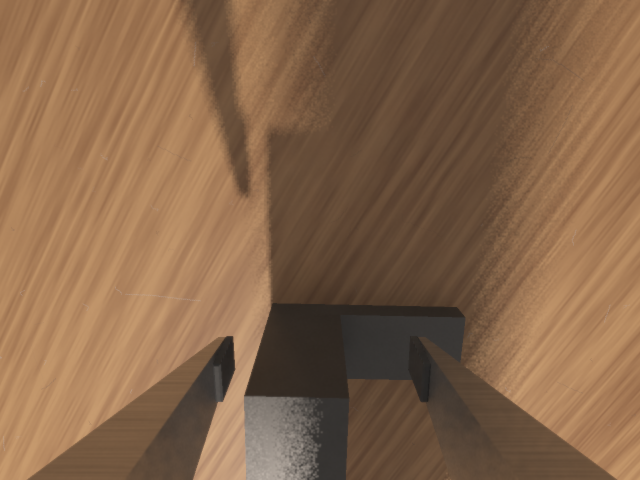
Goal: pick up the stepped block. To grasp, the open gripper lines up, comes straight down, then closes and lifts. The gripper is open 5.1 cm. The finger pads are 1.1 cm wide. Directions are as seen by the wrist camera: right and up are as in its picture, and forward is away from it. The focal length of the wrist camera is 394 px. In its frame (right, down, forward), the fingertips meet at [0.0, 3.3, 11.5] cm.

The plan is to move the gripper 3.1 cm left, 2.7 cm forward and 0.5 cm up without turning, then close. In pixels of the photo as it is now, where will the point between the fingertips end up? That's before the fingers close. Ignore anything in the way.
[234, 317]

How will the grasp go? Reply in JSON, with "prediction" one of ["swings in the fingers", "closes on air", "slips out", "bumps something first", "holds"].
{"prediction": "bumps something first"}

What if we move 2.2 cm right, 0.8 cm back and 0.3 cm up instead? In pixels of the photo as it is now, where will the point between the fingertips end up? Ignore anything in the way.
[402, 349]

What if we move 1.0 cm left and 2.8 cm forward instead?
[294, 330]

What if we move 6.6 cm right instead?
[547, 352]

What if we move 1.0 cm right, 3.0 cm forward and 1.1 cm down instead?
[347, 358]
